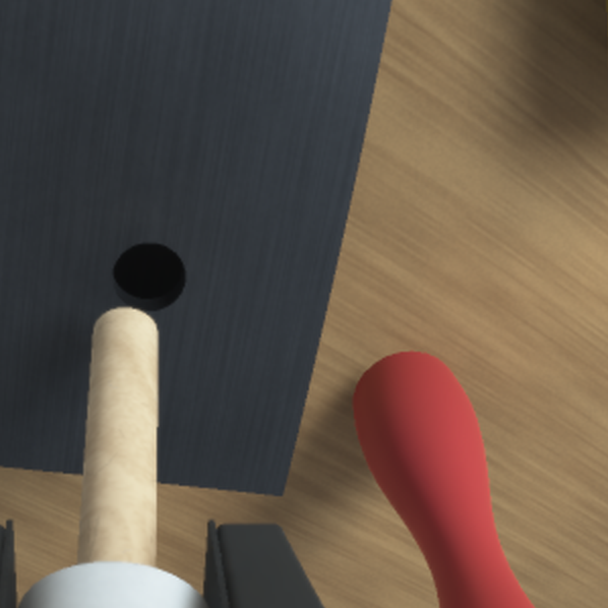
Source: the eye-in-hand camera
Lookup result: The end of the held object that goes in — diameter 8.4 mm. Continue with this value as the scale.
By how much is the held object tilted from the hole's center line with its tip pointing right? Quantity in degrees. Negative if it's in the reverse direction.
4

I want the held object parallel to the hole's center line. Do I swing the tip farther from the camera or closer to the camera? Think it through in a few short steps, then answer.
Tip at [125, 327]
30 mm back along its center line: [119, 495]
If it were straight, that would be at [132, 436]
The difference has a component of 63.2 px farther from the camera
At about 7.9 px/mm, that's 63.2 / 7.9 = 8.0 mm
Its rear end leans asin(8.0 / 30) = 15° that way, so its tip points closer to the camera
So: farther

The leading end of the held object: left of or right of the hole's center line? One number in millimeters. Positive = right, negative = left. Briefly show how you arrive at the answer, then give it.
Tip at [125, 327], hole at [149, 277]
Gap along the axis ≈ 8.4 mm
Pushed straight in, it lands at [123, 304]
Its miss has a component of 27.7 px left
Scale that way ≈ 7.27 px/mm
Offset = 27.7 / 7.27 = 3.8 mm
So: -3.8

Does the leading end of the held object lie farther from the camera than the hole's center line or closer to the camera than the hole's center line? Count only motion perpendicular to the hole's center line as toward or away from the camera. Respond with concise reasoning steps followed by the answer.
Tip at [125, 327], hole at [149, 277]
Gap along the axis ≈ 8.4 mm
Pushed straight in, it lands at [123, 304]
Its miss has a component of 24.0 px farther from the camera
Scale that way ≈ 6.74 px/mm
Offset = 24.0 / 6.74 = 3.6 mm
So: farther
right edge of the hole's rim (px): [185, 274]
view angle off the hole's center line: 20 degrees
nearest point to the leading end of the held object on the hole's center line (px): [152, 299]
